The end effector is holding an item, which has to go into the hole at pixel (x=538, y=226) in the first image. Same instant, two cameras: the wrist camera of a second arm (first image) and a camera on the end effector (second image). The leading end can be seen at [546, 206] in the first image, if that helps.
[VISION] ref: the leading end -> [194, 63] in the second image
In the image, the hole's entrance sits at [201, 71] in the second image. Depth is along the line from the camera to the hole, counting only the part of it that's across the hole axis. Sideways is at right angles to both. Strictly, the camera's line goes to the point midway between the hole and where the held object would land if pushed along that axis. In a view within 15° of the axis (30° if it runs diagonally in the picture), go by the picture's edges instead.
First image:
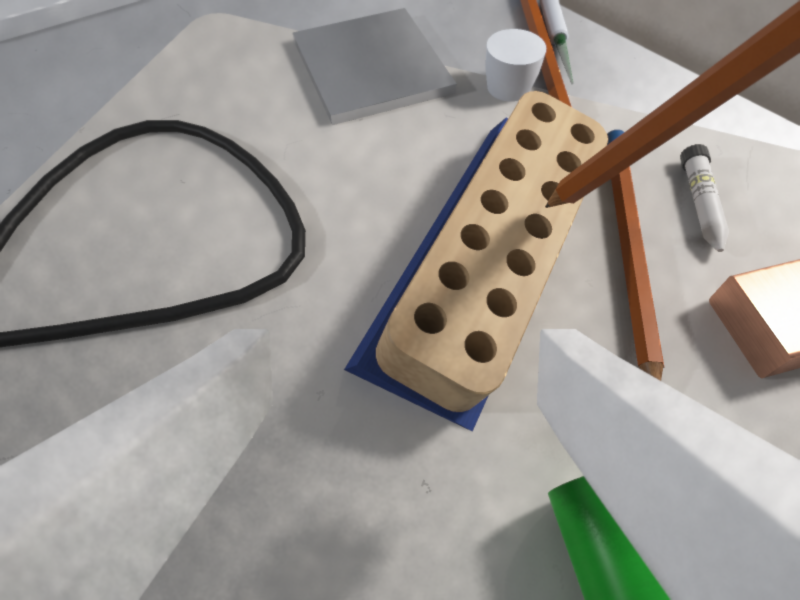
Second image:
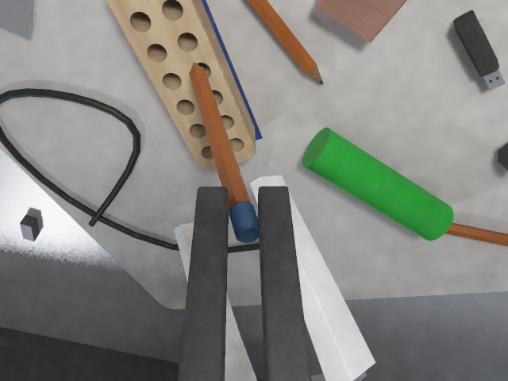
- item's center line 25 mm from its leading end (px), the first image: [589, 176]
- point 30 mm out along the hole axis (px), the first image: [577, 176]
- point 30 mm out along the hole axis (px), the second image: [197, 99]
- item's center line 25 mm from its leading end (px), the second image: [201, 84]
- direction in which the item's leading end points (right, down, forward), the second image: [-0.23, -0.65, 0.72]
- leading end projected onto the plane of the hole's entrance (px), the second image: [194, 60]
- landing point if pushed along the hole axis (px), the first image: [542, 211]
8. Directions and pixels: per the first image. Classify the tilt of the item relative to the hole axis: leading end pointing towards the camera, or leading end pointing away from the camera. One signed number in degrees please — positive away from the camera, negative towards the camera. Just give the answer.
2
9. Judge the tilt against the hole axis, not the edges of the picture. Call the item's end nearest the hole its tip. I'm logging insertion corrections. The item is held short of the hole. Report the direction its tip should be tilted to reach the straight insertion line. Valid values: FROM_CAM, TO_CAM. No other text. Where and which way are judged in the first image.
TO_CAM
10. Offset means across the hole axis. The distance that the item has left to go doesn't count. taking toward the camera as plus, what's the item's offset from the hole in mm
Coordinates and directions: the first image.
-7.3 mm
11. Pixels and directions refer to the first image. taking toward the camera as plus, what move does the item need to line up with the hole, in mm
+7.3 mm
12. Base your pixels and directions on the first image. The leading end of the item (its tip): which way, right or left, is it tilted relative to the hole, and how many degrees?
Left, 12°
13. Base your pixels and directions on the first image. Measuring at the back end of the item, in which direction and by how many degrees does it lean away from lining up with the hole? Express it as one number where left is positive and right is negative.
-12°
